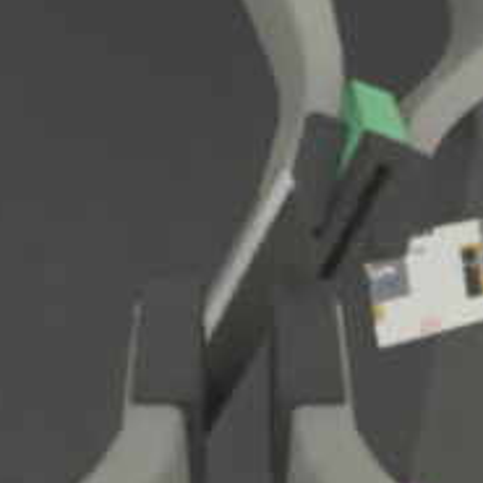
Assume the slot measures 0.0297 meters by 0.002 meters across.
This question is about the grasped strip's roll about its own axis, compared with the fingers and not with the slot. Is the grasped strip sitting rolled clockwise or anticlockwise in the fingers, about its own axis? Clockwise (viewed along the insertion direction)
clockwise
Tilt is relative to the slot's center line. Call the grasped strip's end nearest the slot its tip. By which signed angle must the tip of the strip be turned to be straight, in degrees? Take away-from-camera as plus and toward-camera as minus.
-10°
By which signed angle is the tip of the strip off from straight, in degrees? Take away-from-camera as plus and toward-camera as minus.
+10°
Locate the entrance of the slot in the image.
(339, 249)
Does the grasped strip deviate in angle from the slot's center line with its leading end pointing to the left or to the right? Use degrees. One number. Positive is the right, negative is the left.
-5
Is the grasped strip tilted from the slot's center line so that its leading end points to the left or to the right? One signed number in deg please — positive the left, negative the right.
+5
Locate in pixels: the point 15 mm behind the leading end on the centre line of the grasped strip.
(241, 305)
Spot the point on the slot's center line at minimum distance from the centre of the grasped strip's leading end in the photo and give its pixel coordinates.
(346, 288)
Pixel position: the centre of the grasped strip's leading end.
(232, 253)
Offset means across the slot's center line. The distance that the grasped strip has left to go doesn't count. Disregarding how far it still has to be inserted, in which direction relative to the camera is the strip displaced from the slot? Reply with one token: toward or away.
toward
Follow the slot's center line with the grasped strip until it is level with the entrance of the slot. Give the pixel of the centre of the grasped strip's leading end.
(232, 215)
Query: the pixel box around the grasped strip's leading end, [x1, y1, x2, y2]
[186, 163, 281, 336]
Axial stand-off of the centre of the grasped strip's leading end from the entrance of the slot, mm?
9.5 mm
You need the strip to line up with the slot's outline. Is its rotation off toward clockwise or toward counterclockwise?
It's off toward clockwise.
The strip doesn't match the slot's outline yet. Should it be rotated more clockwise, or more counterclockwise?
It should be rotated more counterclockwise.
